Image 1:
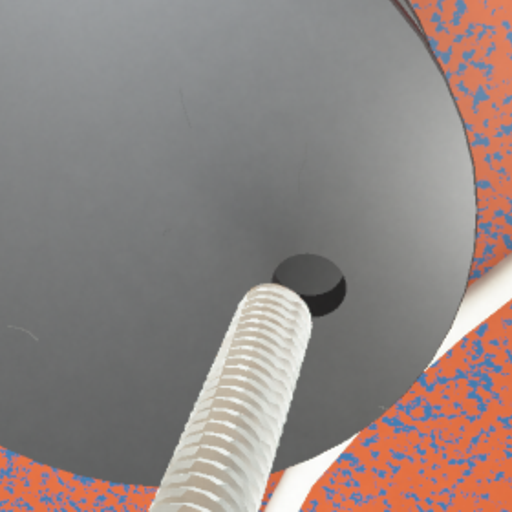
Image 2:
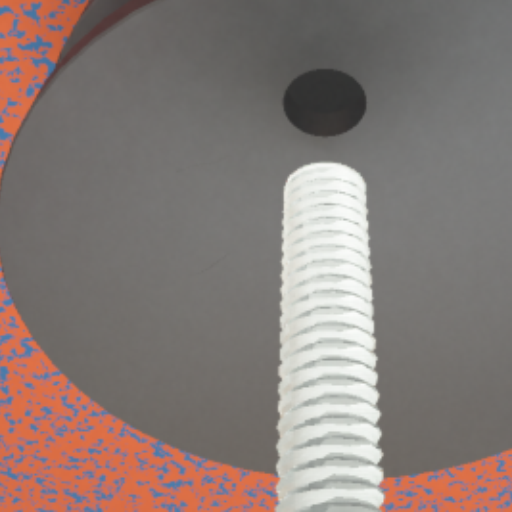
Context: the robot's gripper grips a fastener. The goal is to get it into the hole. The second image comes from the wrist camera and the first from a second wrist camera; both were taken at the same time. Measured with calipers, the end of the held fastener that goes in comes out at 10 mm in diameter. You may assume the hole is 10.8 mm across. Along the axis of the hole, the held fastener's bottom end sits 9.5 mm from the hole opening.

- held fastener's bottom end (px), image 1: x=276, y=315
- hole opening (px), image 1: x=308, y=286
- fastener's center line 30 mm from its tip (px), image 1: x=209, y=497
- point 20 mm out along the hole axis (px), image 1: x=311, y=393
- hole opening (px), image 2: x=324, y=103
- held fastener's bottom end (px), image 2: x=324, y=185
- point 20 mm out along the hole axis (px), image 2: x=321, y=218
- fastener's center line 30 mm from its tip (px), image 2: x=329, y=459
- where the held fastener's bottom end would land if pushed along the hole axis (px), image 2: x=325, y=134
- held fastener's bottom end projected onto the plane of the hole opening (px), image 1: x=277, y=270

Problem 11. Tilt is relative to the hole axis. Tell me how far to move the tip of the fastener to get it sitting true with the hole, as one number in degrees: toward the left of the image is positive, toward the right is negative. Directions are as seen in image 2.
-2°

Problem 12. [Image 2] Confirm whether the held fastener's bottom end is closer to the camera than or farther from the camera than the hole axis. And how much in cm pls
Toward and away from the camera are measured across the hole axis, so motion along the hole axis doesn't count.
farther, 0.50 cm

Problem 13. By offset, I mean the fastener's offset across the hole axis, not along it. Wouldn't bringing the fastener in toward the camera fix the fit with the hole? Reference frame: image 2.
Yes

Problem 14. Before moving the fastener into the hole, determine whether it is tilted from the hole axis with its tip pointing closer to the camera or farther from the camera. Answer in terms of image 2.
closer

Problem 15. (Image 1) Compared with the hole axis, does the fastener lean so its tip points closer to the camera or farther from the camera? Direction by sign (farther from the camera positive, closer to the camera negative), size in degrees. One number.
4
